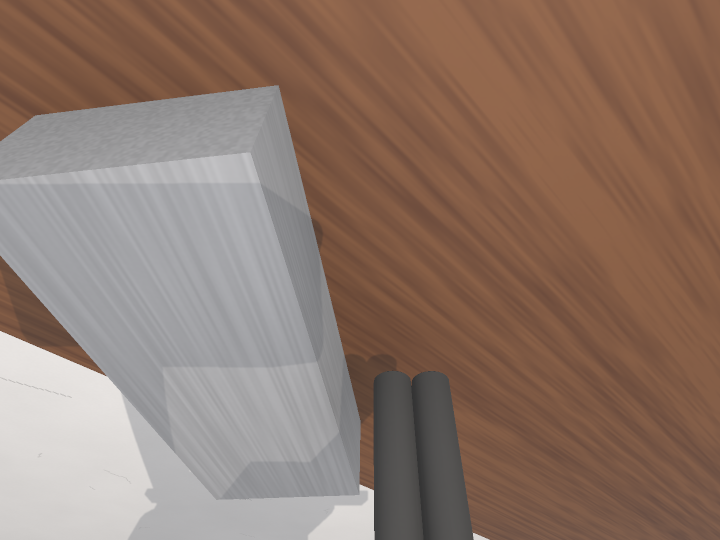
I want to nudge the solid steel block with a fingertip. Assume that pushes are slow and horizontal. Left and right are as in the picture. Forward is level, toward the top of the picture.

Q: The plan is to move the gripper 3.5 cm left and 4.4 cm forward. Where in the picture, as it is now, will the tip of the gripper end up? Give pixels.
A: (228, 256)

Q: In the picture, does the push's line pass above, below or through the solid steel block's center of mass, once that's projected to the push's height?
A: Above it

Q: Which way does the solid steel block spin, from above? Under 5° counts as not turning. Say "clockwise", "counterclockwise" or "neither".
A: counterclockwise
